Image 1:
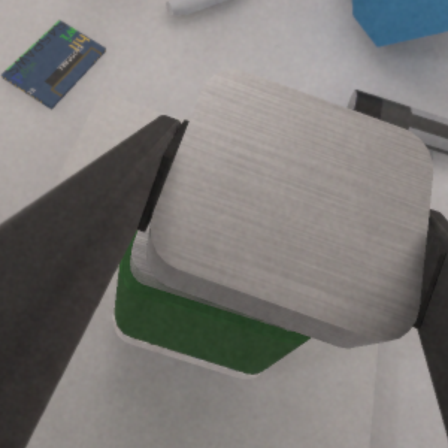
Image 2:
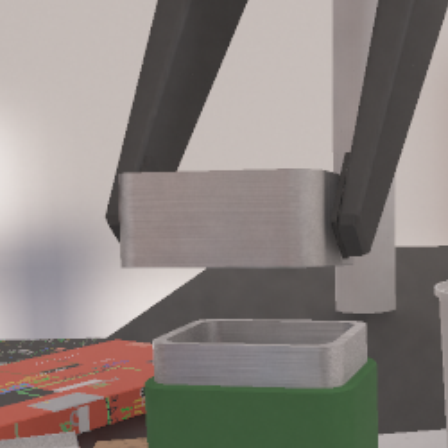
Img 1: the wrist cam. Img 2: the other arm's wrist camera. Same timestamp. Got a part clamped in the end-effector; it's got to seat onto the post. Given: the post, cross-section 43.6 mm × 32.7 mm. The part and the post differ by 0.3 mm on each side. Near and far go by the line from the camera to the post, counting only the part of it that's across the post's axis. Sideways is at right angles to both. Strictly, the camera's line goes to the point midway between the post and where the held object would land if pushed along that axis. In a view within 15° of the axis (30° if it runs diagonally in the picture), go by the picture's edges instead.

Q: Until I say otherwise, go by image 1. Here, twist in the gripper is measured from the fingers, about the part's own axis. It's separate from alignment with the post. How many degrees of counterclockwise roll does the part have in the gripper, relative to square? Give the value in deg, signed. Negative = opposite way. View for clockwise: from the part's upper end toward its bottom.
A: 0.0
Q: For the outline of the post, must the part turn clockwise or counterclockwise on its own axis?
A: Counterclockwise
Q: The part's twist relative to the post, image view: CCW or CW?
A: CW
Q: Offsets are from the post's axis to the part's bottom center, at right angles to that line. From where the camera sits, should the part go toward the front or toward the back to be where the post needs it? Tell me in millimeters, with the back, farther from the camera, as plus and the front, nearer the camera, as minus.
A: +0.8 mm
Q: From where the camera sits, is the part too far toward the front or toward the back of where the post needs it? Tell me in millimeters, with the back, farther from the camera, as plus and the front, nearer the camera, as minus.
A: -0.8 mm
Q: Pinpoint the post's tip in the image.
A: (243, 220)
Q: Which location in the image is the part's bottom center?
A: (278, 217)
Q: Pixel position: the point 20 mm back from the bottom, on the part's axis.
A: (302, 192)
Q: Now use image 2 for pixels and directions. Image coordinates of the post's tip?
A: (263, 331)
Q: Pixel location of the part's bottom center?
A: (241, 266)
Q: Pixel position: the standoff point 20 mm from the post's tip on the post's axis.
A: (260, 245)
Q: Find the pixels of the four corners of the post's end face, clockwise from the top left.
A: (144, 343), (200, 318), (370, 321), (338, 347)
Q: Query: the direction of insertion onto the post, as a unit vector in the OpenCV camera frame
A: [0.02, 0.99, 0.15]
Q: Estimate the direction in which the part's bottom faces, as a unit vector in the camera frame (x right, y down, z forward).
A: [0.01, 1.00, 0.06]
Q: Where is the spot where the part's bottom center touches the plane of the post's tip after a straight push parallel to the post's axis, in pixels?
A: (244, 329)
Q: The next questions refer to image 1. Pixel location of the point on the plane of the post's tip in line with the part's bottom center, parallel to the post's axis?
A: (264, 239)
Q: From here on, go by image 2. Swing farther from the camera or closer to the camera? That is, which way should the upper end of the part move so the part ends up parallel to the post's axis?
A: Closer
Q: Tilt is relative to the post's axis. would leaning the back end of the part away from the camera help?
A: no
